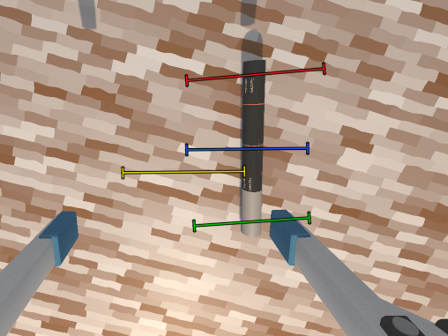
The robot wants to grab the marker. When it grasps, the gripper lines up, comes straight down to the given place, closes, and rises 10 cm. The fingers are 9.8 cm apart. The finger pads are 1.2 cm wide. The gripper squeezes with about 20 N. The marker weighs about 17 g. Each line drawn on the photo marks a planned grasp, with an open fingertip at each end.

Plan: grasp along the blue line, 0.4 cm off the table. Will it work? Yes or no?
Yes
